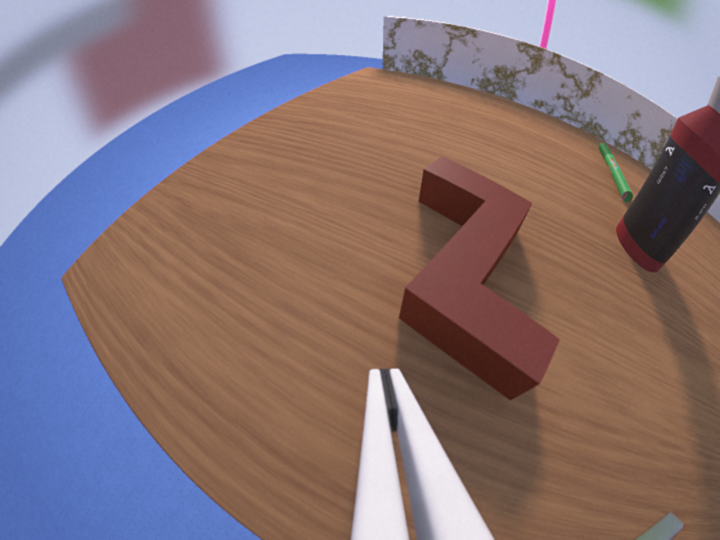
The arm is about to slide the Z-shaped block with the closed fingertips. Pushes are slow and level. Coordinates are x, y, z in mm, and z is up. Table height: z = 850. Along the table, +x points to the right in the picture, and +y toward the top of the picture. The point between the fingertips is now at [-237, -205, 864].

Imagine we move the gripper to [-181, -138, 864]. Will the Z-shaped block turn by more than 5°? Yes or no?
No

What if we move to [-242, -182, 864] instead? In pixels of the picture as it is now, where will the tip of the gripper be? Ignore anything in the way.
[372, 333]

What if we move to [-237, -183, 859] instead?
[382, 339]

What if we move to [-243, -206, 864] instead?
[371, 380]
